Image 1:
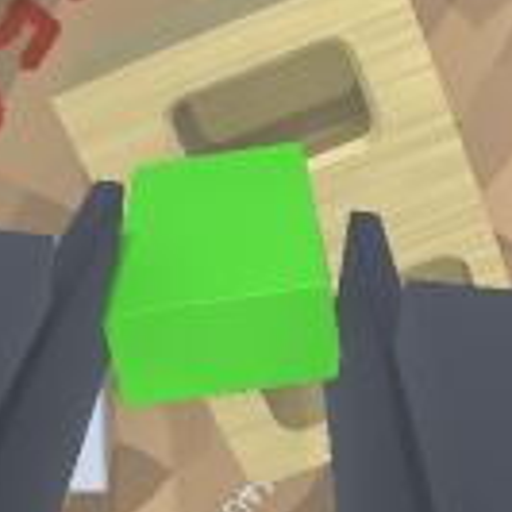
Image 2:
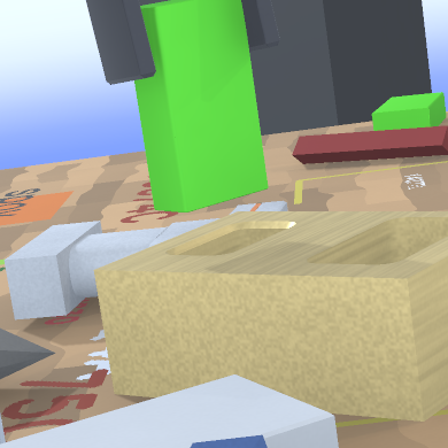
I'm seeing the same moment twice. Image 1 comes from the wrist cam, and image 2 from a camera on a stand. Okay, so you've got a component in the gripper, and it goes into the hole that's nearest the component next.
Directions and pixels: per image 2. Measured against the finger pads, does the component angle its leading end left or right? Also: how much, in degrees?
Left, 3°
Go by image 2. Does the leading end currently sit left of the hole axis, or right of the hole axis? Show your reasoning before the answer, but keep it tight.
Leading end at (212, 199), hole at (231, 237)
Gap along the axis ≈ 10.4 mm
Pushed straight in, it lands at (219, 248)
Its miss has a component of 14.0 px left
Scale that way ≈ 4.74 px/mm
Offset = 14.0 / 4.74 = 3.0 mm
Final answer: Left
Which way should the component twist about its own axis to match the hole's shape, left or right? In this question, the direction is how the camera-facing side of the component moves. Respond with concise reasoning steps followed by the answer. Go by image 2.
Across its leading end, its midline runs from (169, 211) to (252, 187)
Matched to the hole, that would run from (178, 212) to (243, 187)
So it's rolled about 14° left
Final answer: Right
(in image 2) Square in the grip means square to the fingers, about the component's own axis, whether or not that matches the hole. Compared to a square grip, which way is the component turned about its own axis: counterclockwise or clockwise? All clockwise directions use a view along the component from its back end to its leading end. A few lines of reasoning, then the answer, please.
Across its leading end, its midline runs from (169, 211) to (252, 187)
Square in the fingers, that would run from (161, 210) to (260, 188)
So it's rolled about 16° counterclockwise
Final answer: Counterclockwise
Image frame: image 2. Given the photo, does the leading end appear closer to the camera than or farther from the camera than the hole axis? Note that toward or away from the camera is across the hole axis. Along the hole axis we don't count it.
Closer
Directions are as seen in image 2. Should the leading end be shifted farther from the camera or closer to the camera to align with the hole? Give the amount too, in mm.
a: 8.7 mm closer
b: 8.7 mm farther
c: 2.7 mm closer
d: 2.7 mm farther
b
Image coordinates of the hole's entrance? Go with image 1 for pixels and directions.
(272, 123)
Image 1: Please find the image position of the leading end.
(224, 191)
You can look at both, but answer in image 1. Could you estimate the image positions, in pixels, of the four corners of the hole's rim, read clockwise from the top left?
(164, 111), (341, 39), (379, 134), (206, 202)
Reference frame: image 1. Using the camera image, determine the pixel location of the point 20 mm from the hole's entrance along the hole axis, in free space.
(279, 174)
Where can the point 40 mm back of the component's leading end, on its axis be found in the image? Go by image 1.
(224, 343)
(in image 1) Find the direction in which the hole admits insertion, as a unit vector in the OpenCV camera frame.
[-0.06, -0.37, 0.93]
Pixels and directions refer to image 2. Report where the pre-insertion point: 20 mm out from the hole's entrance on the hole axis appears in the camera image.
(218, 145)
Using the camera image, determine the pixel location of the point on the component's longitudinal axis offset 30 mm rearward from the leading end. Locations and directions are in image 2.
(190, 54)
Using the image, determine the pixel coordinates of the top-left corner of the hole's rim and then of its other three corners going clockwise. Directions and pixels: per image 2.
(166, 253), (239, 222), (295, 222), (223, 254)
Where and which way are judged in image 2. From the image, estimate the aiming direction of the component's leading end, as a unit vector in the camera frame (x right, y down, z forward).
[0.14, 0.96, 0.23]
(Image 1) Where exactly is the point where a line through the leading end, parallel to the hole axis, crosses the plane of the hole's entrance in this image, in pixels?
(224, 163)
